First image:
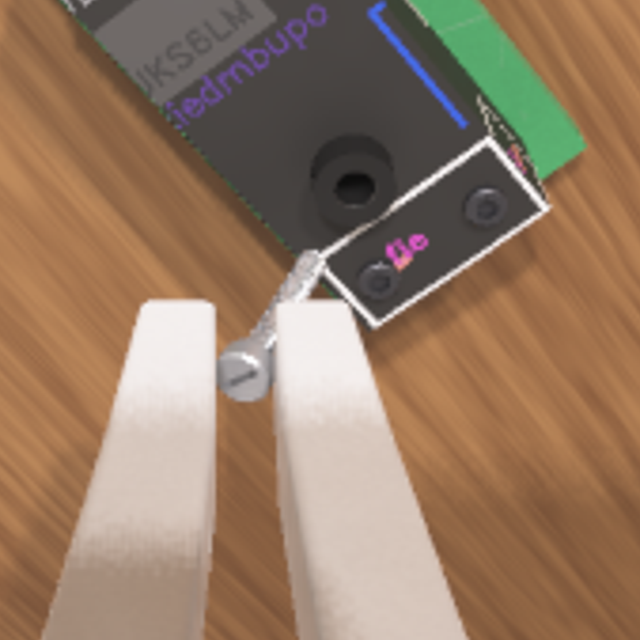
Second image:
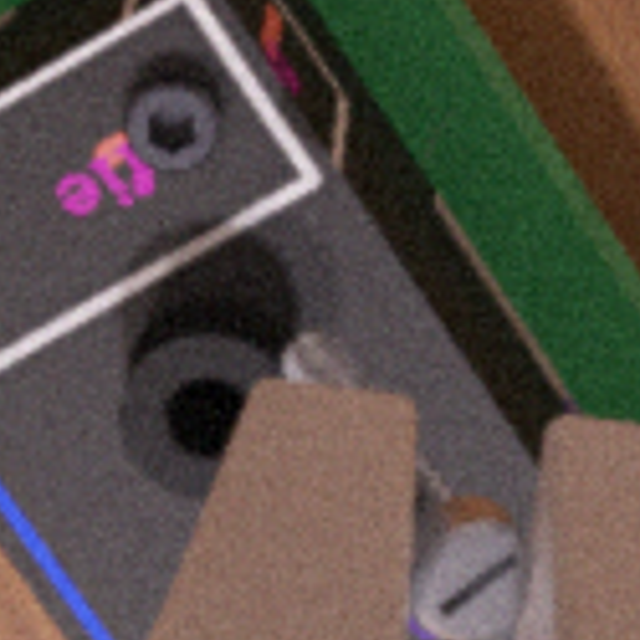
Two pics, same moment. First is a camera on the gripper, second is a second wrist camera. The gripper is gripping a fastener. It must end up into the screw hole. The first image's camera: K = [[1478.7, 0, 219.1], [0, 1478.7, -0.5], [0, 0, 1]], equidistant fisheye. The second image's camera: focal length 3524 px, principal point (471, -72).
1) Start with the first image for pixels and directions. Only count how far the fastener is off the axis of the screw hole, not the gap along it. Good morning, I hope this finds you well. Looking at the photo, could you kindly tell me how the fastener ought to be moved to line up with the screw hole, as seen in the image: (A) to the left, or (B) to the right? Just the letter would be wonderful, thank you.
B
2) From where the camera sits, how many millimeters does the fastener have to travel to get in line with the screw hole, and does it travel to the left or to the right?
5 mm, to the right
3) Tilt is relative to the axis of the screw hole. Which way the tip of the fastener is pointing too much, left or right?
It points too much to the right.
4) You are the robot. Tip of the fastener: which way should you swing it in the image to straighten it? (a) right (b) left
b
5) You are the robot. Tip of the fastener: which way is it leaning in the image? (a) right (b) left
a
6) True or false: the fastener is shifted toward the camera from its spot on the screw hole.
False
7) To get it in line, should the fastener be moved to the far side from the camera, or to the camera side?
To the camera side, 5 mm.
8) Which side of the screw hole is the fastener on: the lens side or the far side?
the far side
